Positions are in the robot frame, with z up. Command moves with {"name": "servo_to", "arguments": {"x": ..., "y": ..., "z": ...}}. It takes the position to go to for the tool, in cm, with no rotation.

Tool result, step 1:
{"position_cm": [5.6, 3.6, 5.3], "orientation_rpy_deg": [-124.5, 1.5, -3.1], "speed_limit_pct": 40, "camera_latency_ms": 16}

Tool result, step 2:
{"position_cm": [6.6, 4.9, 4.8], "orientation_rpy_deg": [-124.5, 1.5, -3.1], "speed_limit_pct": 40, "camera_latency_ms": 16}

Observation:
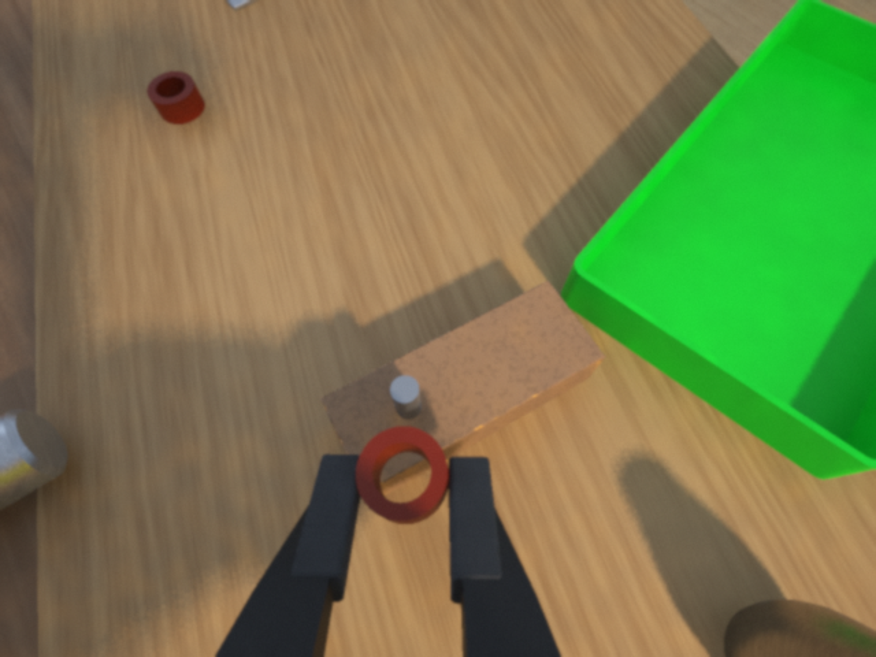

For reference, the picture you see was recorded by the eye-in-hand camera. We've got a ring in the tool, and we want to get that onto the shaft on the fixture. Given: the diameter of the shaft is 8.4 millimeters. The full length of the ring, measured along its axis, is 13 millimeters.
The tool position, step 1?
[5.6, 3.6, 5.3]
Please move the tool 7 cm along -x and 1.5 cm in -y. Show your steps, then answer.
Now at [6.6, 4.9, 4.8]
Move by [-7.0, -1.5, 0.0]
x: 6.6 - 7.0 = -0.4
y: 4.9 - 1.5 = 3.4
z: 4.8 + 0.0 = 4.8
=> {"name": "servo_to", "arguments": {"x": -0.4, "y": 3.4, "z": 4.8}}
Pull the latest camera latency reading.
16 ms
